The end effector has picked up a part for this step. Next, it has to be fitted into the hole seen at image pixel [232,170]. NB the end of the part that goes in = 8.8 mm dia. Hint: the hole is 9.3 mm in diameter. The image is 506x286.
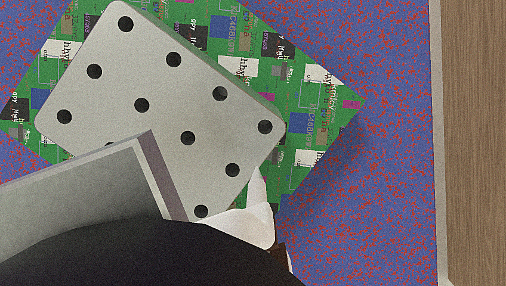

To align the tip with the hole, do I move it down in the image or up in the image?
Down
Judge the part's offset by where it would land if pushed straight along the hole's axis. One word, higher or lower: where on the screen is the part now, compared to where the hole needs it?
higher
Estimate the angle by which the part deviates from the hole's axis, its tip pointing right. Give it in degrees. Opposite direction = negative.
0
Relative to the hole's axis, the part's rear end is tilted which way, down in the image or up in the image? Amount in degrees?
Up, 1°
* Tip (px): (256, 167)
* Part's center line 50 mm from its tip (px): (256, 191)
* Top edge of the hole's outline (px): (232, 162)
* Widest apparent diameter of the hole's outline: 15 px
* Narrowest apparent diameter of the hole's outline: 14 px
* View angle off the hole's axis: 15°
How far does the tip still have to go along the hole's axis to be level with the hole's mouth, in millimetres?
Can't tell exactly when looking along the axis: probably 0 to 15 mm. A look from the side would settle it.
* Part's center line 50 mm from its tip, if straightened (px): (257, 192)
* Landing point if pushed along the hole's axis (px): (256, 163)
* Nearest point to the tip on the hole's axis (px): (231, 174)
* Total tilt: 1°
